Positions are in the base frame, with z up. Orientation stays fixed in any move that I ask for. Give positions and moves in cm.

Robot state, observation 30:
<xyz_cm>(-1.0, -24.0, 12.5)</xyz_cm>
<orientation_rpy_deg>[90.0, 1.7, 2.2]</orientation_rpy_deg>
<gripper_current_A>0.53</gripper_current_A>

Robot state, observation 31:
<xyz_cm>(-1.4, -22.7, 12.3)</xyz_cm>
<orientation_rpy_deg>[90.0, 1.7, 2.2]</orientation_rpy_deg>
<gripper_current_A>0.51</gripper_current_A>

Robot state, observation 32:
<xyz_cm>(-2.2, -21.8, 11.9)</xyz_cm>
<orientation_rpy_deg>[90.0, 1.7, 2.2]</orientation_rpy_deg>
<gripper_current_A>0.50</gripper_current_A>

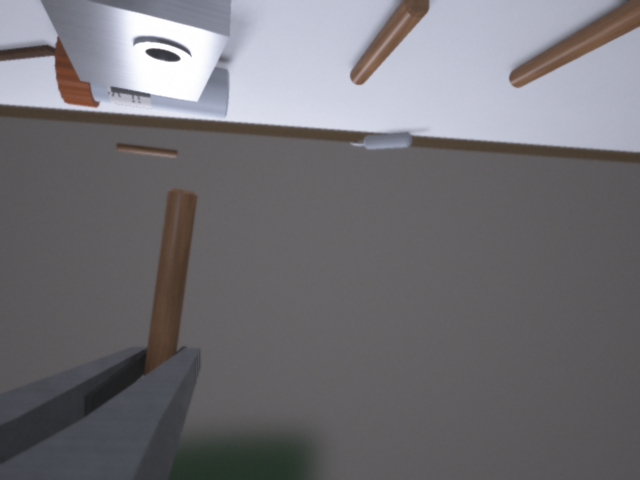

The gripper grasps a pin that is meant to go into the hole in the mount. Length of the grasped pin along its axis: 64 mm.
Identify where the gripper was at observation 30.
(-1.0, -24.0, 12.5)

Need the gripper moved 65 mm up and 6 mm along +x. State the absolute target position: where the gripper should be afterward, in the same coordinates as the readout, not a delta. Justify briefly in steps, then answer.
Now at (-2.2, -21.8, 11.9)
Move by (0.6, 0.0, 6.5)
x: -2.2 + 0.6 = -1.6
y: -21.8 + 0.0 = -21.8
z: 11.9 + 6.5 = 18.4
So: (-1.6, -21.8, 18.4)

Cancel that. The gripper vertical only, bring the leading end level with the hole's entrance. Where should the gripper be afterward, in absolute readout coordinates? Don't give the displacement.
(-2.2, -21.8, 8.0)
